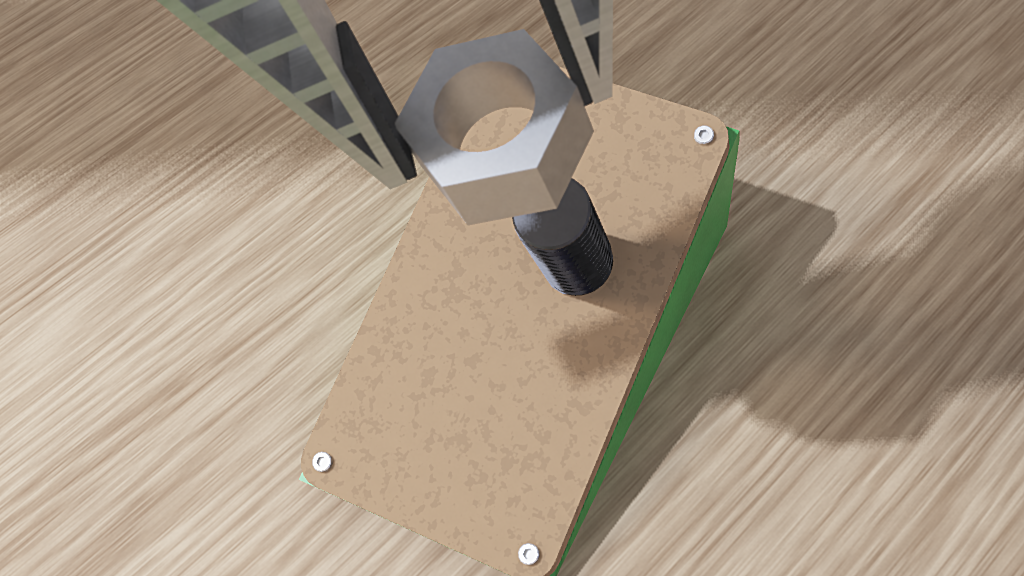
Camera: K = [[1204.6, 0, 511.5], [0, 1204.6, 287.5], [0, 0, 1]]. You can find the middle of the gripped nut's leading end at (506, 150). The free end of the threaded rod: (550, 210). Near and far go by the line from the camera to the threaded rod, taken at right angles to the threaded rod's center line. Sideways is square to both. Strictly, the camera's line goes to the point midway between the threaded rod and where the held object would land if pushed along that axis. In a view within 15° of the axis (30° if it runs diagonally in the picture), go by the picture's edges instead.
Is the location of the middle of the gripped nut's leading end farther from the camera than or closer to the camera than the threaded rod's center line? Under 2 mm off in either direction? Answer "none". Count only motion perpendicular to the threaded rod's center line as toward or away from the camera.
none
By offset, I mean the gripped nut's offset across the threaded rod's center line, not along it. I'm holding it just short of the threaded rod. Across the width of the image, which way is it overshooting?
To the left.
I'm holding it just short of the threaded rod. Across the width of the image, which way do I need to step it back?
To the right.
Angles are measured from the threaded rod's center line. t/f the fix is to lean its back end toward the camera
true
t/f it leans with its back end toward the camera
false
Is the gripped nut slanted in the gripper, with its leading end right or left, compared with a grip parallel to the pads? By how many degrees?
0°
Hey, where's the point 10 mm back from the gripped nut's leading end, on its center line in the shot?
(490, 118)
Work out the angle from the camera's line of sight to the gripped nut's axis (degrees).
34°
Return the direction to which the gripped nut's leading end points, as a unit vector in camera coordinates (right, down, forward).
[0.26, 0.40, 0.88]
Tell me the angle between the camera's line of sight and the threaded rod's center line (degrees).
22°
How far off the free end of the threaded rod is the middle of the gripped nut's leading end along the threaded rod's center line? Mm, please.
33.7 mm
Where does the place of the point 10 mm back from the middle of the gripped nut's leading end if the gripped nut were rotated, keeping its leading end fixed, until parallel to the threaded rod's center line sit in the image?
(493, 126)
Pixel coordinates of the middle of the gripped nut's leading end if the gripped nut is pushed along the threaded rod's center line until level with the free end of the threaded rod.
(544, 216)
